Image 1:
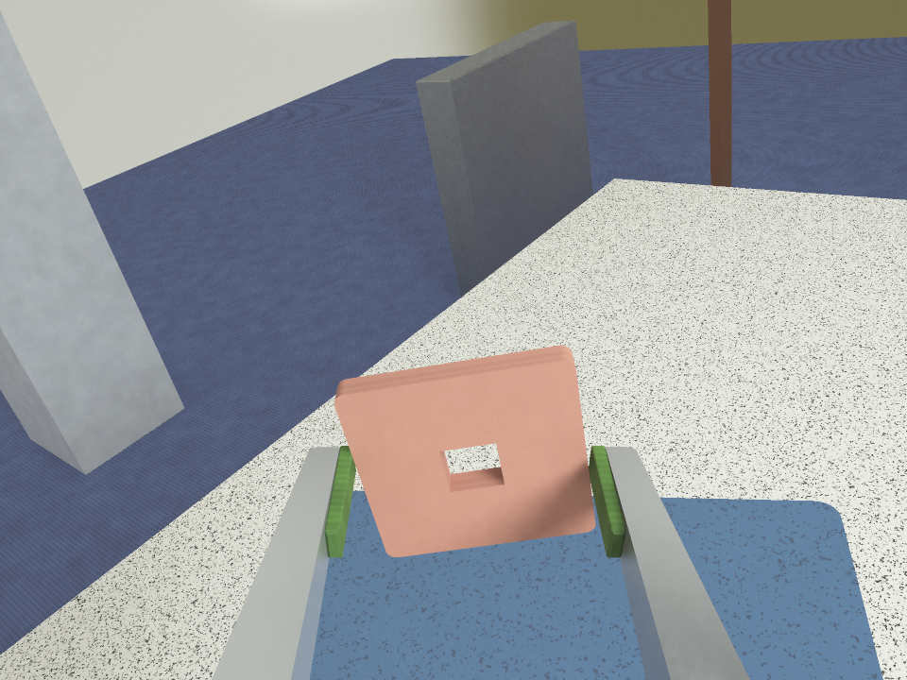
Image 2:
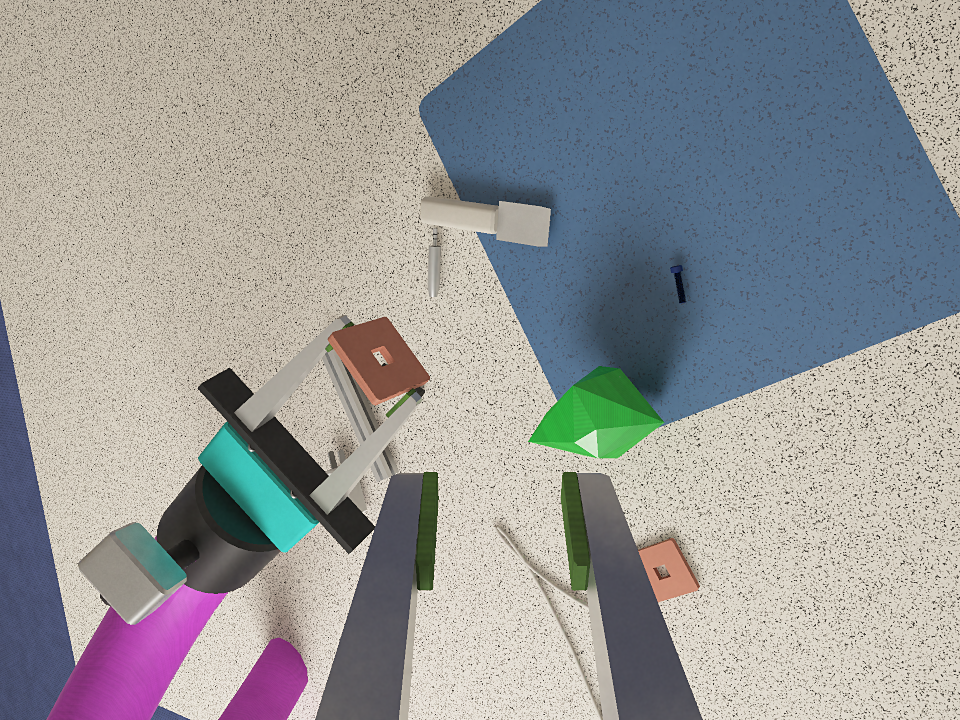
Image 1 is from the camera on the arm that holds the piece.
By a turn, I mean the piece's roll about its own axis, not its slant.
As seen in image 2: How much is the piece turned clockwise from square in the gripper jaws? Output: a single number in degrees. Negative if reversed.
+11
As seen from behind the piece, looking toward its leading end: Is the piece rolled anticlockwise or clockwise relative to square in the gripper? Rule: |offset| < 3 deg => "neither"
anticlockwise
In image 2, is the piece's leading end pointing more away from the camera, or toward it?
toward
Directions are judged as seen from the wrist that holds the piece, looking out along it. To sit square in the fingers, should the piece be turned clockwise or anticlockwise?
clockwise
